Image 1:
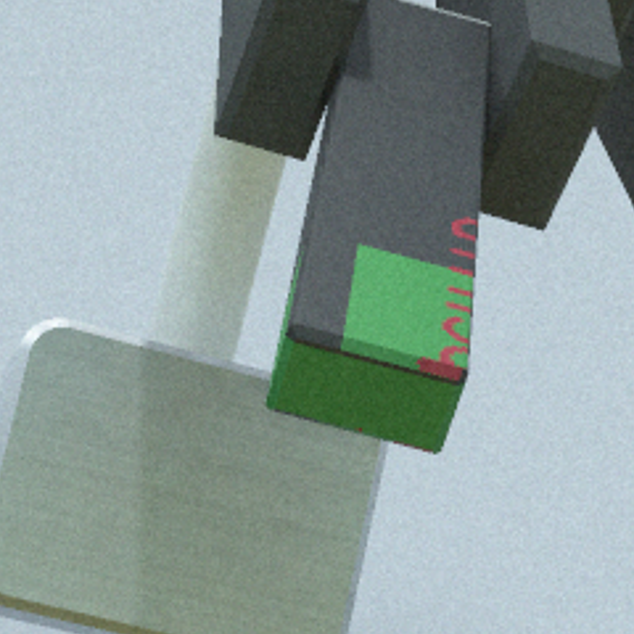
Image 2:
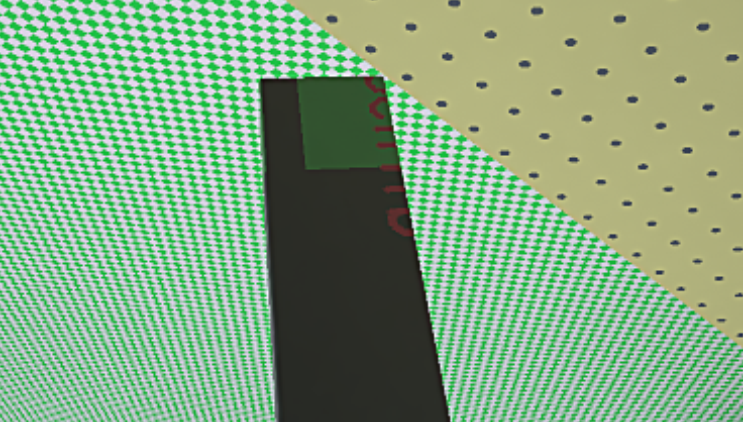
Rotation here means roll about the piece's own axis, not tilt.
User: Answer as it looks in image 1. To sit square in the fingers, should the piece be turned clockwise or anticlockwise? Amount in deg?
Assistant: Clockwise, 4 degrees

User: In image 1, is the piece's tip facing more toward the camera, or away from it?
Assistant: Toward

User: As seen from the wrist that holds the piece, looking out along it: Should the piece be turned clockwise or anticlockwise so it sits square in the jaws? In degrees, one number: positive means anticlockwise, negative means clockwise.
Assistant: 4

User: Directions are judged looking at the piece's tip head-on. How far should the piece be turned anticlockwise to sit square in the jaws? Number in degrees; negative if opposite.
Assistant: -4
